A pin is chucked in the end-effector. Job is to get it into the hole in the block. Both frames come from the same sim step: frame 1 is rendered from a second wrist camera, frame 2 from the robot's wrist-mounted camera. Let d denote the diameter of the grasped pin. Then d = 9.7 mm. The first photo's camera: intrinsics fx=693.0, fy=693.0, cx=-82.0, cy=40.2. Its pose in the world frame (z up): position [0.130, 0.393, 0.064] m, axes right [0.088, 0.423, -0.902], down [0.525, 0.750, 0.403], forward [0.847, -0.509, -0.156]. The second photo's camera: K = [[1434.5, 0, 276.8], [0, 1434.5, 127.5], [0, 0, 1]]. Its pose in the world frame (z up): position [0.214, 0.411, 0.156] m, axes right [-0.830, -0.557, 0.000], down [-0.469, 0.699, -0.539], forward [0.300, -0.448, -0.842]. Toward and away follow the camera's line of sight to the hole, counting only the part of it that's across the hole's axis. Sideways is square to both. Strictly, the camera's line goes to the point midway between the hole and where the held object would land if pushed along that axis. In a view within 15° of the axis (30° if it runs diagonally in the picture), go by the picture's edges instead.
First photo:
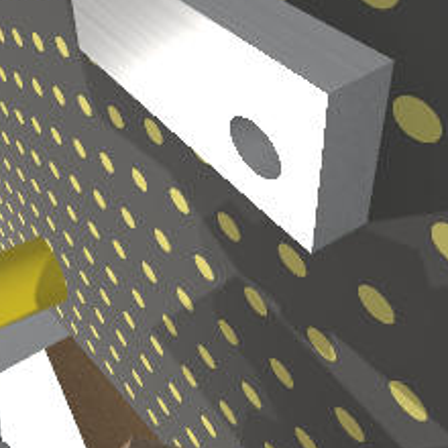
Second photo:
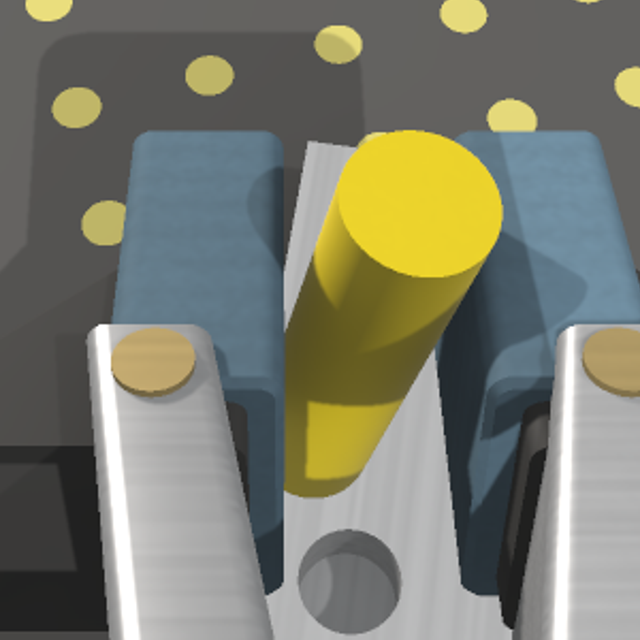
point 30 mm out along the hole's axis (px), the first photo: [78, 238]
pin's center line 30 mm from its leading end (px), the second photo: [386, 276]
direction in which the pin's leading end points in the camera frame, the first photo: [0.93, -0.28, 0.22]
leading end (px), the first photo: [50, 268]
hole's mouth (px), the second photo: [349, 580]
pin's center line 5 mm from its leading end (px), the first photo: [19, 281]
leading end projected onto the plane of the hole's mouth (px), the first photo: [248, 165]
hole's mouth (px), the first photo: [254, 148]
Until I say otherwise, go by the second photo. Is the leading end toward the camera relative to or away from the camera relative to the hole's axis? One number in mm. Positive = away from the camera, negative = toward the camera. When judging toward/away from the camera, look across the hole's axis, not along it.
1.3
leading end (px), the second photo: [310, 439]
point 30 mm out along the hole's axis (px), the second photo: [365, 482]
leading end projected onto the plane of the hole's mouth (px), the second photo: [303, 561]
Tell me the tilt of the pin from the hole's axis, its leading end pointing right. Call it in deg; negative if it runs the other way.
-8
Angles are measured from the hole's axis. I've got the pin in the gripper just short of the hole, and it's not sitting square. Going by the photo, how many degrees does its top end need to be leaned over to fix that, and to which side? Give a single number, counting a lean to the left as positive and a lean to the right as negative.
8°
